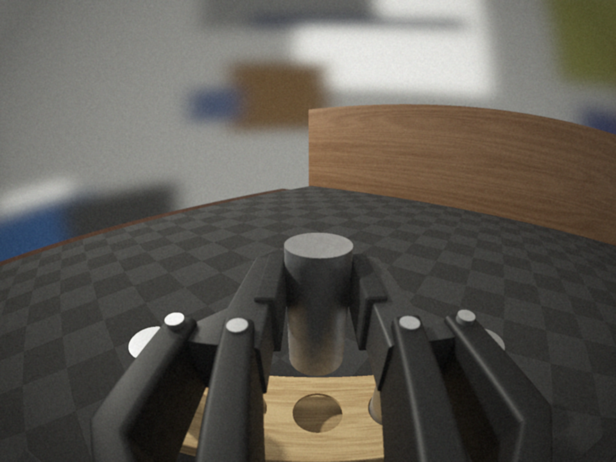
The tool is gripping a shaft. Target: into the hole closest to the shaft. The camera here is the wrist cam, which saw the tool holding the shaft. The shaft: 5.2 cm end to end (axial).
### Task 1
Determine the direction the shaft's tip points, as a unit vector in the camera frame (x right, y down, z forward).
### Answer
[0.00, 0.95, 0.32]

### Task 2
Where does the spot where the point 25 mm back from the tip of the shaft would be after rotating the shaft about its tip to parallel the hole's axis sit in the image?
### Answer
(317, 310)

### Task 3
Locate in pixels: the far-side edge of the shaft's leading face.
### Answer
(316, 338)

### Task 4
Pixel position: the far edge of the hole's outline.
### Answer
(318, 393)

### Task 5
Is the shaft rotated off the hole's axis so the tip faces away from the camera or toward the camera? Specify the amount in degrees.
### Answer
0 degrees

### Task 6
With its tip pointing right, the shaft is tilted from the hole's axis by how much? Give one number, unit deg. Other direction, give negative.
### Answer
0

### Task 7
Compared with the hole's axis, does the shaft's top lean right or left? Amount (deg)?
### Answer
0 degrees

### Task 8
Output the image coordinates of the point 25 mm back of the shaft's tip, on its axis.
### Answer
(317, 310)

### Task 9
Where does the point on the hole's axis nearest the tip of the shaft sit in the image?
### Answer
(319, 369)

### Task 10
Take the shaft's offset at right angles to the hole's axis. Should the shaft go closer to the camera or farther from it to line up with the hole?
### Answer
Closer

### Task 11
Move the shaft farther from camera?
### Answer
No

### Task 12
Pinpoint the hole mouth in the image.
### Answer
(317, 412)

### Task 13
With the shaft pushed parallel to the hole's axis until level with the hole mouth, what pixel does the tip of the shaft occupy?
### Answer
(314, 400)

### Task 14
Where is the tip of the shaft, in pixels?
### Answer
(316, 356)

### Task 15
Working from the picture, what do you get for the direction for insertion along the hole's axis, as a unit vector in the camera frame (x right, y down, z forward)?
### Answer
[0.00, 0.95, 0.32]

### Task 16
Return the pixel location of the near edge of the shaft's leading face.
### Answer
(315, 375)
